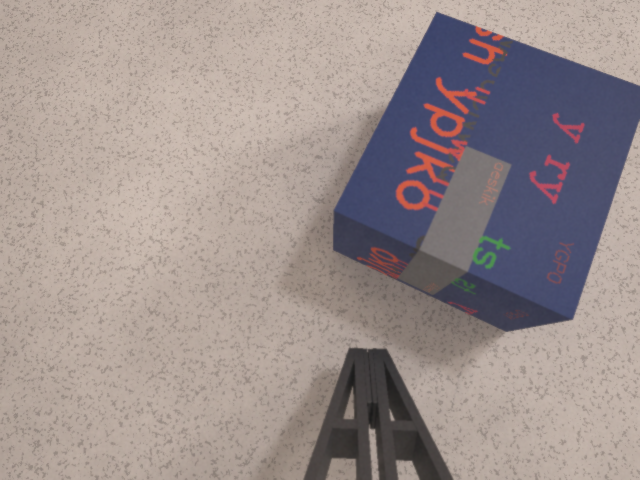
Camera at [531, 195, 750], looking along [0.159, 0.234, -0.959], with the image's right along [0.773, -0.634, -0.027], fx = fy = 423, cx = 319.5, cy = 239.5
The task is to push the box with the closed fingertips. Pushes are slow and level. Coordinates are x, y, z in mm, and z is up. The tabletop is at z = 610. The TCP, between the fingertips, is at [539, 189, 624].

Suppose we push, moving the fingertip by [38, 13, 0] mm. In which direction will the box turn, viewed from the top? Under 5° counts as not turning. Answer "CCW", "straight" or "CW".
straight
